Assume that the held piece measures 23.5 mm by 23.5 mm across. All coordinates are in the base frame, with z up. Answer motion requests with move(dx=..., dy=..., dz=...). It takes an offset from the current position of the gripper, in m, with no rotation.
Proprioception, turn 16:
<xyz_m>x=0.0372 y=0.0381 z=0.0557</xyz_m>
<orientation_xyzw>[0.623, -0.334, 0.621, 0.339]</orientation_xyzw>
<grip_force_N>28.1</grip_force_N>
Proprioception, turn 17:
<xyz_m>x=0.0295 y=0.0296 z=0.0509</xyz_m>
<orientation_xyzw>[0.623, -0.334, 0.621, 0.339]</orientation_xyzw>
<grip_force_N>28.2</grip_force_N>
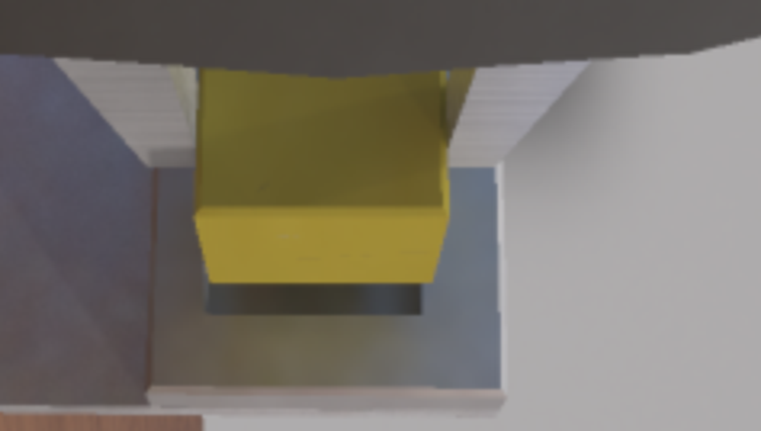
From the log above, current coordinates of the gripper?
x=0.0295 y=0.0296 z=0.0509
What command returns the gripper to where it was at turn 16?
move(dx=0.0077, dy=0.0085, dz=0.0048)
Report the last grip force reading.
28.2 N
